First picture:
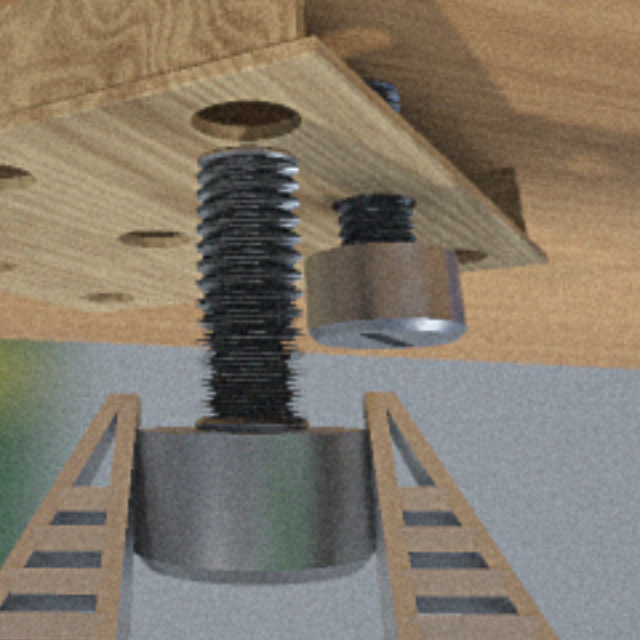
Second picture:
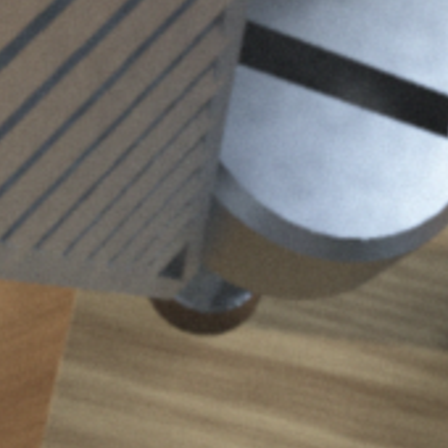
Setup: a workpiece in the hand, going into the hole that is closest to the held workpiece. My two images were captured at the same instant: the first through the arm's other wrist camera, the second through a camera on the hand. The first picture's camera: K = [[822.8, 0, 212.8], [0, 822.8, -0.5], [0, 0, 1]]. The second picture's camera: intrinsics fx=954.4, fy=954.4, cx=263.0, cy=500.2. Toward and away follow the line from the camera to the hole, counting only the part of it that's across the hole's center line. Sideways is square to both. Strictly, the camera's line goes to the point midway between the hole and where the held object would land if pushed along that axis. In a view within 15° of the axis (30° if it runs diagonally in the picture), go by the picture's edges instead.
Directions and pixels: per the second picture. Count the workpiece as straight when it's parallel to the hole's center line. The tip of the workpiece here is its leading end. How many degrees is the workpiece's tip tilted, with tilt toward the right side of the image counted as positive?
-4°
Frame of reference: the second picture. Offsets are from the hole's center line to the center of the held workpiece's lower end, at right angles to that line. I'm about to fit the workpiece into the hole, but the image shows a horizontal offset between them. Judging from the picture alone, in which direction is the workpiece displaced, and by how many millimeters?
Left, 1 mm.
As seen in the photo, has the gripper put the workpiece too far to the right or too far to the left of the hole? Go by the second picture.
It has put it too far to the left.
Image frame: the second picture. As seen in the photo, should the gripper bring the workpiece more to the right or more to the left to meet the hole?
It should bring it more to the right.
